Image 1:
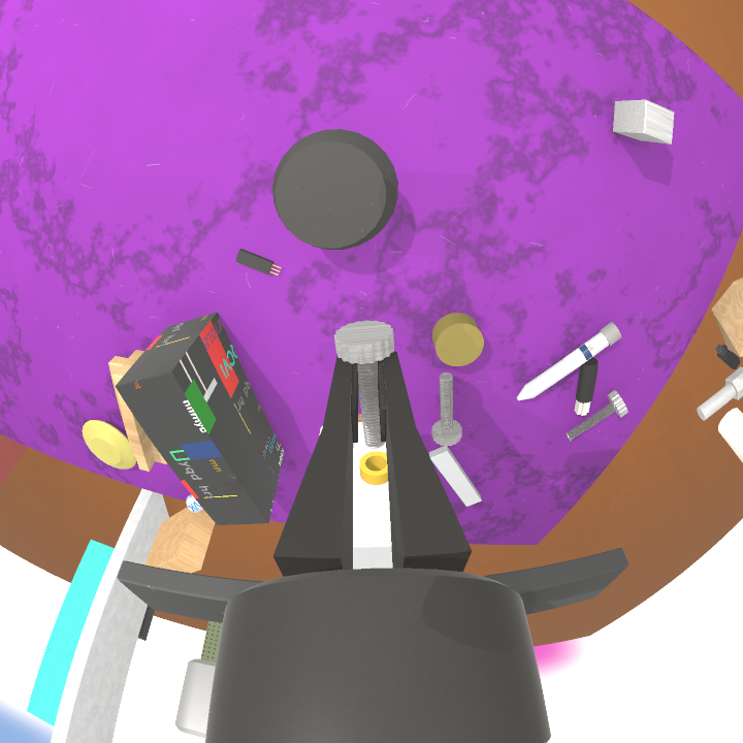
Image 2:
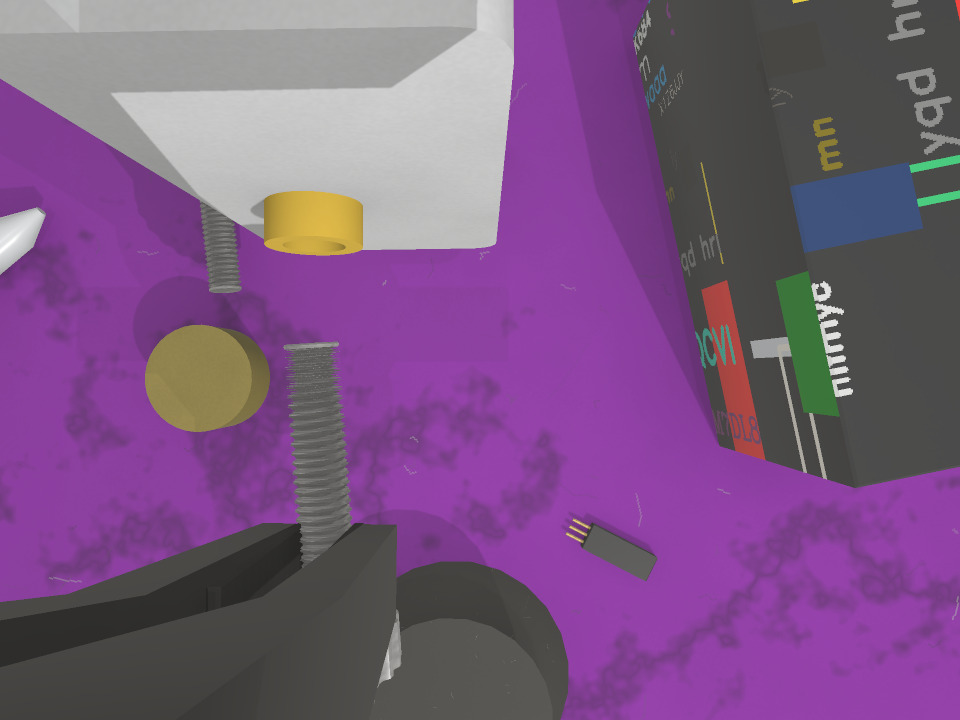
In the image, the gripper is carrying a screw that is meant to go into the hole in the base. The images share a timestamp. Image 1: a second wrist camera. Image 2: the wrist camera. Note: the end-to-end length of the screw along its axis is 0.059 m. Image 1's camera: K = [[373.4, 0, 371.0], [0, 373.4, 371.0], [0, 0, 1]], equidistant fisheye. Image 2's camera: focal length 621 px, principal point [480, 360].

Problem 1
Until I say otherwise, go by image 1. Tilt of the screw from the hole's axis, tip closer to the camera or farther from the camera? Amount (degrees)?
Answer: Closer, 3°
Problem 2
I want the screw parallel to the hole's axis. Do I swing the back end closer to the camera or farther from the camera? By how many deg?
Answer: Closer, 3°
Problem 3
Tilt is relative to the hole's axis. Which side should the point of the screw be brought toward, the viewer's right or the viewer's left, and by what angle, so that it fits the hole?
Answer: The viewer's left, 3°
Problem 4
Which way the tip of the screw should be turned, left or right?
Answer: It should be turned to the left.
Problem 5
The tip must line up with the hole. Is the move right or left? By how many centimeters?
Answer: 0.0 cm
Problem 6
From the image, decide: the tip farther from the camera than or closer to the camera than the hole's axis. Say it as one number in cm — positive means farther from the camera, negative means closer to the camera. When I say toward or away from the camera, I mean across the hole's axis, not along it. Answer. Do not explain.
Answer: -0.2
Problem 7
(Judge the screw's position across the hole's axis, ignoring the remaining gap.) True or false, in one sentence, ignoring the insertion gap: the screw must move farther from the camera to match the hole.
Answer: True, it must move farther from the camera.
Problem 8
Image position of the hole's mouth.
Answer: [376, 463]
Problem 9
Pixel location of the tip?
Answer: [375, 442]
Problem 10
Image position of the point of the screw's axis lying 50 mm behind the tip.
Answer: [365, 351]
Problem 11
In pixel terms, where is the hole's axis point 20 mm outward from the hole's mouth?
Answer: [375, 435]
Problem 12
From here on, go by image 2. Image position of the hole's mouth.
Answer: [314, 246]
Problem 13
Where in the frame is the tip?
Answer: [311, 343]
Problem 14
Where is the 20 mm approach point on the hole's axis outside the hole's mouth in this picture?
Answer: [315, 355]
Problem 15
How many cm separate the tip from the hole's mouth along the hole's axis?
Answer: 1.8 cm
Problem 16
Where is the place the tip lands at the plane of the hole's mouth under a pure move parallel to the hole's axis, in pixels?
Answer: [310, 243]
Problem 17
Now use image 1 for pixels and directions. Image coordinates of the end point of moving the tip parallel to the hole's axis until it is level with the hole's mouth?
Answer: [376, 466]
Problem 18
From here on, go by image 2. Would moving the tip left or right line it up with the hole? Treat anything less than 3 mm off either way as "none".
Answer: none
